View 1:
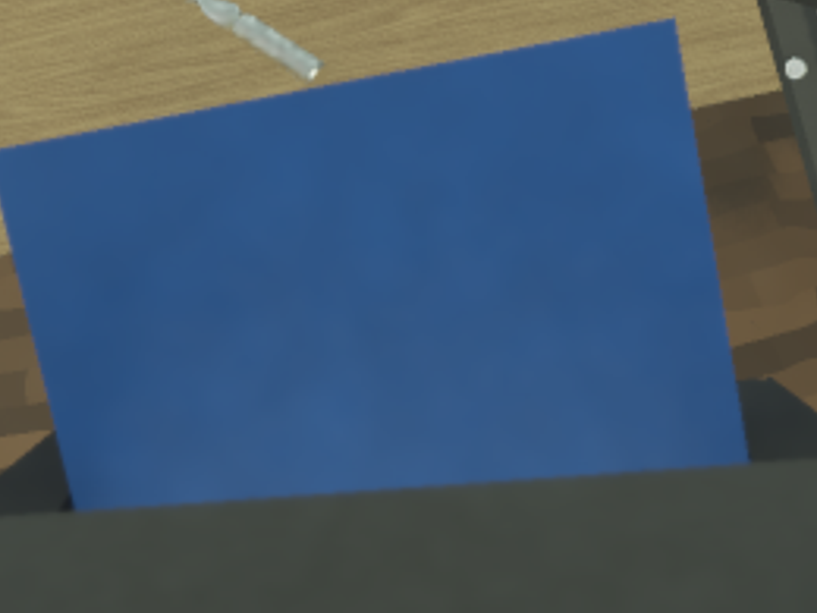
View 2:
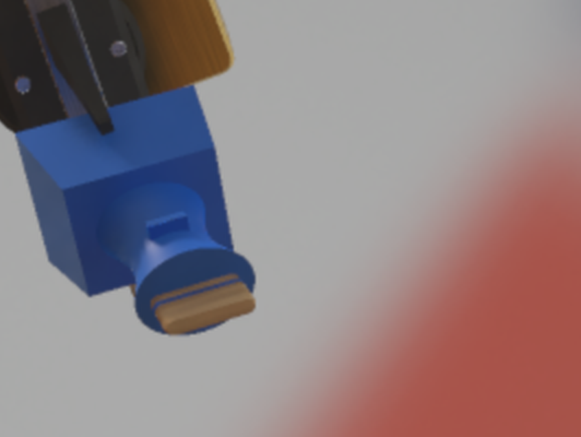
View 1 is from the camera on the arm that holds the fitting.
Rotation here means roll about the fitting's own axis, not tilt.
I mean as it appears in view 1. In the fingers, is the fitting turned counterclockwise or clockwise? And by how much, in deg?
6° counterclockwise

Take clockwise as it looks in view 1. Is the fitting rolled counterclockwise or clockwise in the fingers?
Counterclockwise

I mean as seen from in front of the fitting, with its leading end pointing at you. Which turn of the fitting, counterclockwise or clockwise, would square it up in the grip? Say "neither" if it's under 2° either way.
Counterclockwise

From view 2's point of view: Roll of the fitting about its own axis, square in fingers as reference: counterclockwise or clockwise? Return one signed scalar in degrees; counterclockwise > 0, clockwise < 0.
-6
